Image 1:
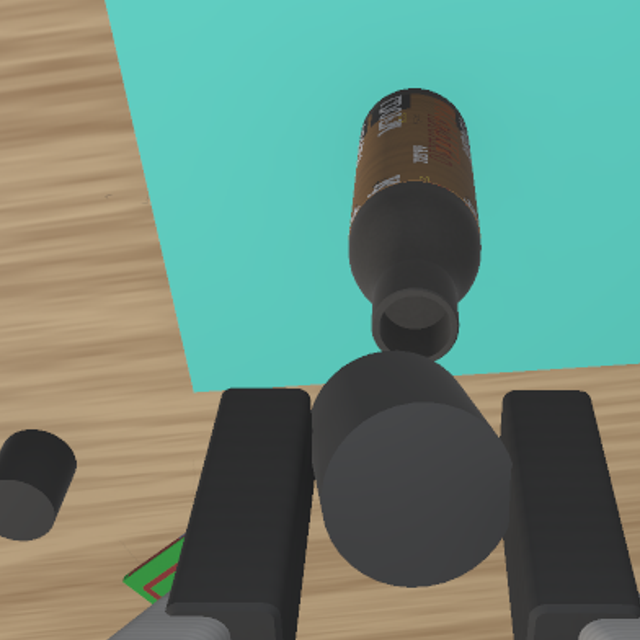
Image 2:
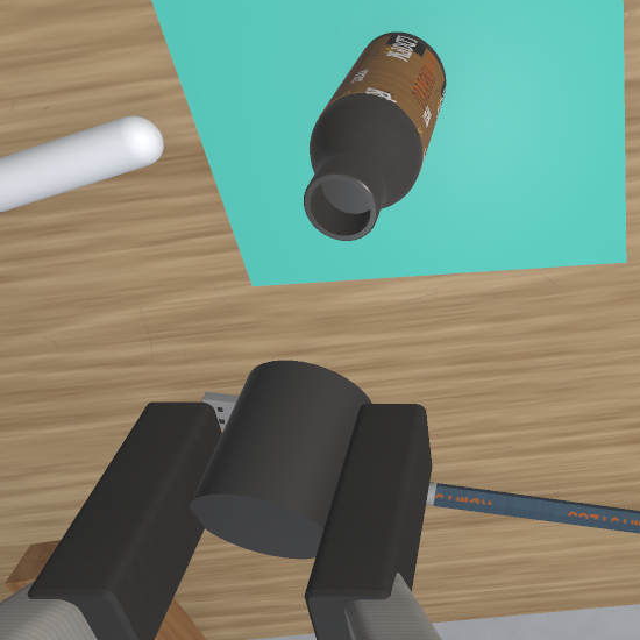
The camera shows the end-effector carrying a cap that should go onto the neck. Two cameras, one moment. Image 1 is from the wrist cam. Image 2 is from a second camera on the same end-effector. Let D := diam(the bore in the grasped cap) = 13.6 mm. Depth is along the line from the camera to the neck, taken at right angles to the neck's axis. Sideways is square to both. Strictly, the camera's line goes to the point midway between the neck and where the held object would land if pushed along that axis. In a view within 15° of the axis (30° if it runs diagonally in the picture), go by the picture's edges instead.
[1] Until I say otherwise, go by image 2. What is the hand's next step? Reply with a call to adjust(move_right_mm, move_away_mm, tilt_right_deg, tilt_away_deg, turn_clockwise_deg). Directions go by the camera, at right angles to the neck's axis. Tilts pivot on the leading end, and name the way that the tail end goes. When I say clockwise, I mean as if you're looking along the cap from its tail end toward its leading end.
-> adjust(-7.4, -7.8, 0, -19, 0)
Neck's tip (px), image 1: (415, 328)
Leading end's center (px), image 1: (390, 431)
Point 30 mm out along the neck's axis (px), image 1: (415, 445)
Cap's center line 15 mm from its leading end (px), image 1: (410, 476)
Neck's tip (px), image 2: (340, 208)
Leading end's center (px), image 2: (312, 398)
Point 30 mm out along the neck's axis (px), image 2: (299, 294)
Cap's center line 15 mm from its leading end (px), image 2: (277, 489)
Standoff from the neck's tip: 41.8 mm
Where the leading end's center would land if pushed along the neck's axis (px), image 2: (364, 260)
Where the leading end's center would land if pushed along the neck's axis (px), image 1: (395, 264)
